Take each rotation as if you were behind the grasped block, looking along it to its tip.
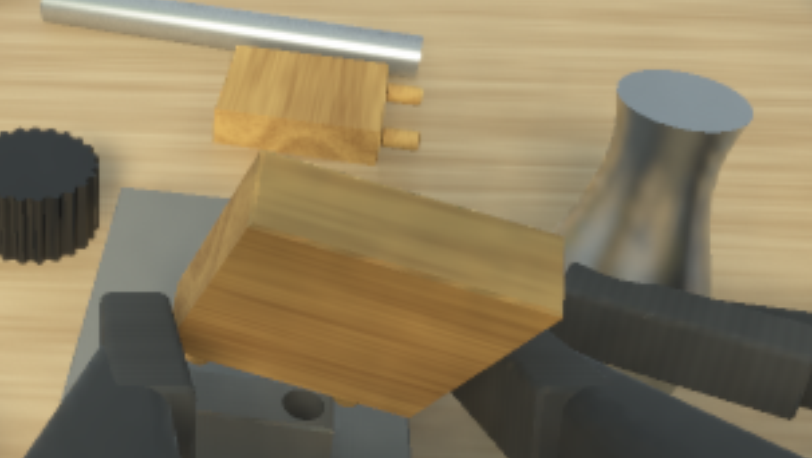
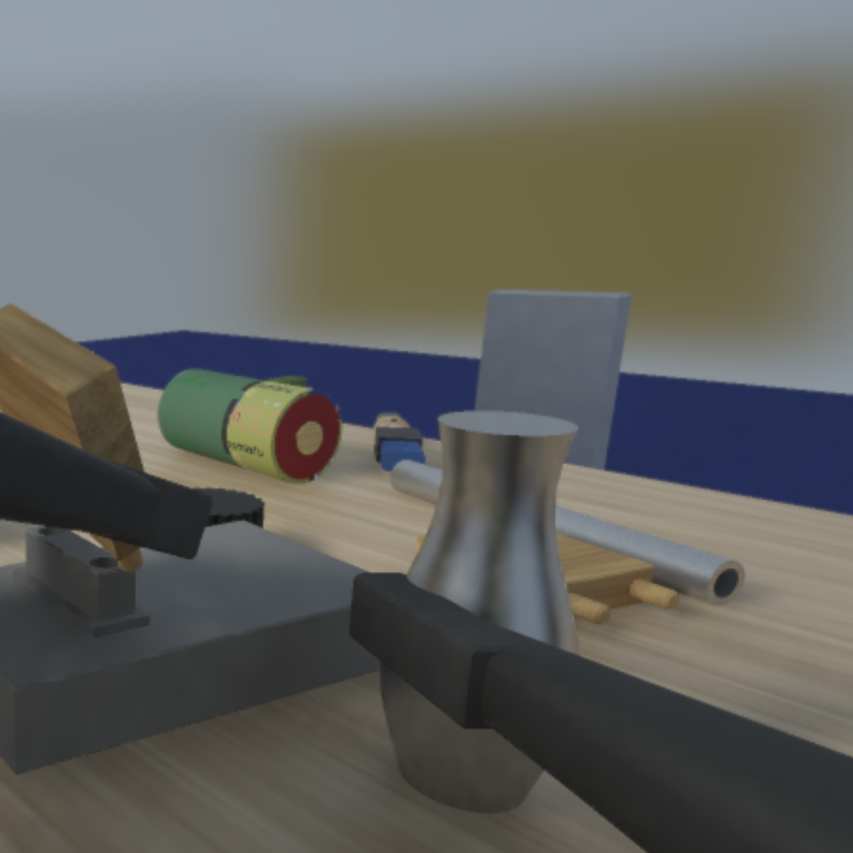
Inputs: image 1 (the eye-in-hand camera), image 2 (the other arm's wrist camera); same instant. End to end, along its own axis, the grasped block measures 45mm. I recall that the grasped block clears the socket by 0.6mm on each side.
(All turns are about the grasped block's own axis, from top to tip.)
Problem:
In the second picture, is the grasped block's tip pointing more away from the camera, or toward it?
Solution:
Away
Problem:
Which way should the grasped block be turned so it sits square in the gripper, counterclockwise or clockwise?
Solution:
Counterclockwise
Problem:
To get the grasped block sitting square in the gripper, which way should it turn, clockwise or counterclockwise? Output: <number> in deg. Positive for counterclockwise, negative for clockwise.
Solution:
13.5
